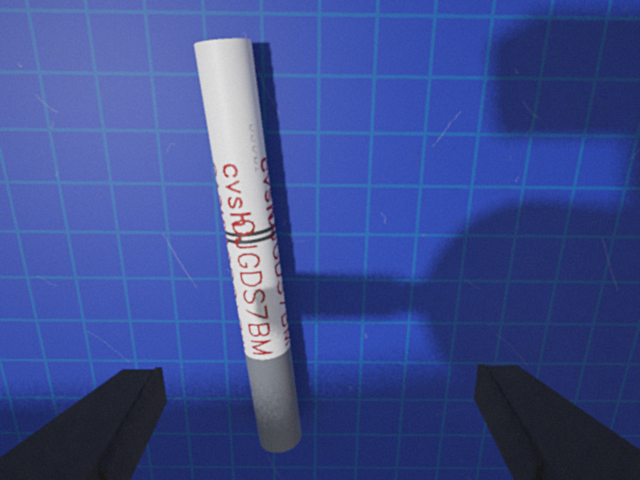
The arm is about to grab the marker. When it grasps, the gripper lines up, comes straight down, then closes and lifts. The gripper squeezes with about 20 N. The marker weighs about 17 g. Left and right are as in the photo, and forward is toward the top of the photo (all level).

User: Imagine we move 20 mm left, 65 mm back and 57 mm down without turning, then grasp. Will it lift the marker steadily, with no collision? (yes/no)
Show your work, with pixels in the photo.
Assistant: Open fingertips: (177, 433) and (357, 431)
Their height above the table: 6 mm
Way in: clear.
The fingers overlap it by 10 mm from their tips.
Width at the pads: 15 mm
Once gripped, the pads press on it head-on.
Weight: about 17 g
Center of mass: (256, 269), 68 mm horizontally from the middle of where it's gripped
The pads can hold that.
Answer: yes
